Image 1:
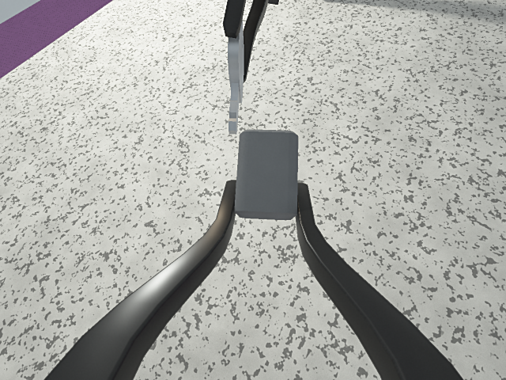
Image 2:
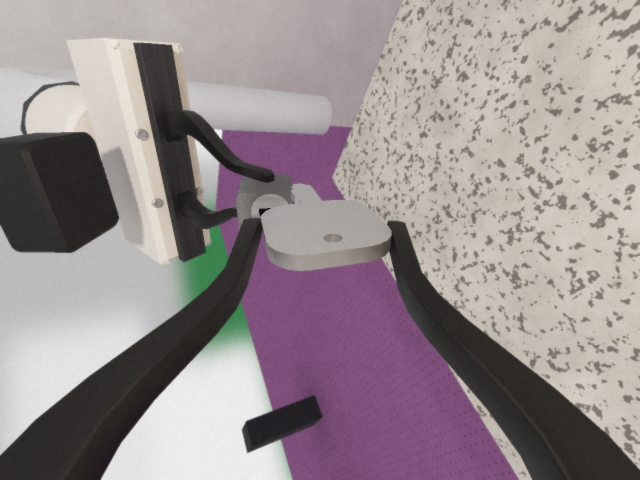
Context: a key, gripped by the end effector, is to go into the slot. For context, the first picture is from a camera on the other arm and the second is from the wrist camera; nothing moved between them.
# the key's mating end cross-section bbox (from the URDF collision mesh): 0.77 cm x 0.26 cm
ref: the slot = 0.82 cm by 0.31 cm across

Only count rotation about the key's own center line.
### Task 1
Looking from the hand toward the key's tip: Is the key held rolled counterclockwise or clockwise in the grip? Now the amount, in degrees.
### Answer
Counterclockwise, 1°
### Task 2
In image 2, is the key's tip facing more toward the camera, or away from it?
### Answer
Away
